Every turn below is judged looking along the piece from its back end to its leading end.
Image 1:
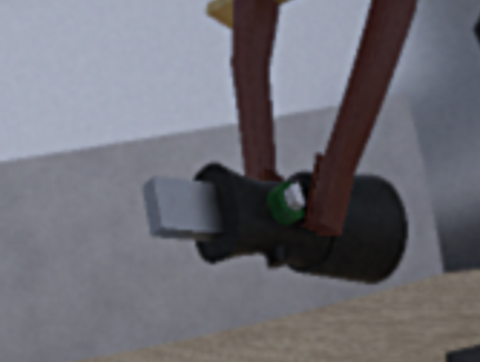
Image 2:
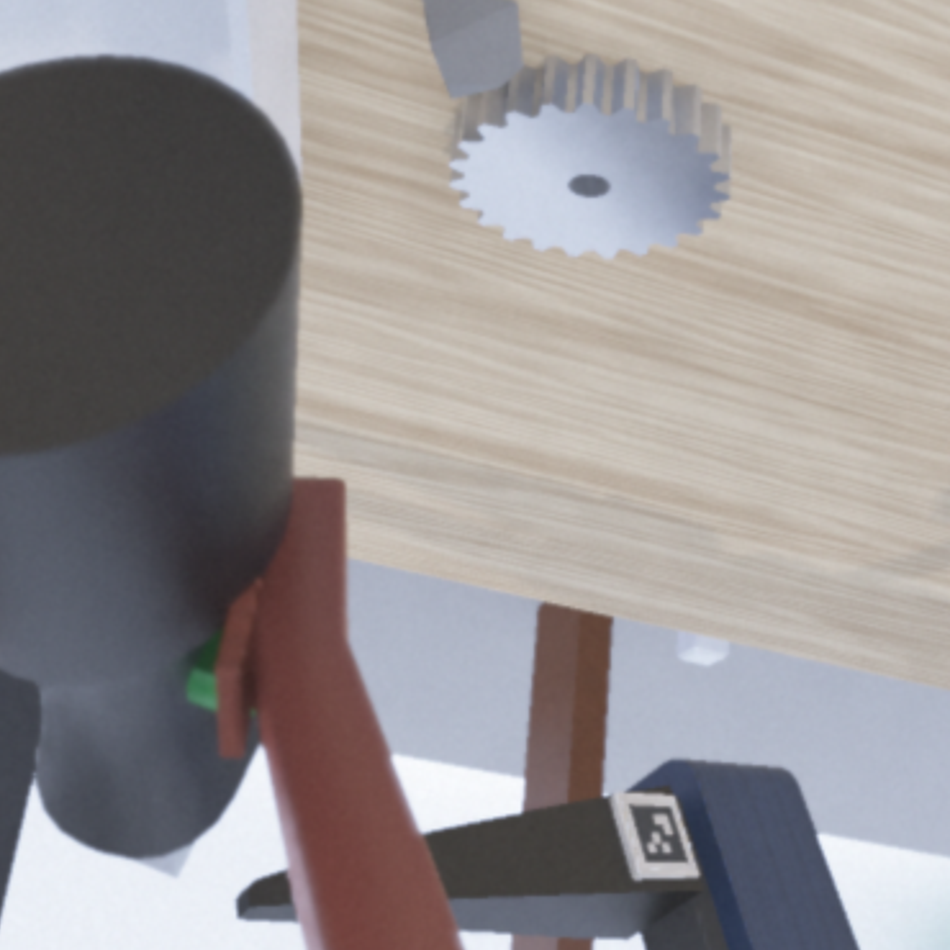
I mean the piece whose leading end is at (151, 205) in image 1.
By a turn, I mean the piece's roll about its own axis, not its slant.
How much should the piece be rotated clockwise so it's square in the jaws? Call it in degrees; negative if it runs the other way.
-18

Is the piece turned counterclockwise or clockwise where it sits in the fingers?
clockwise
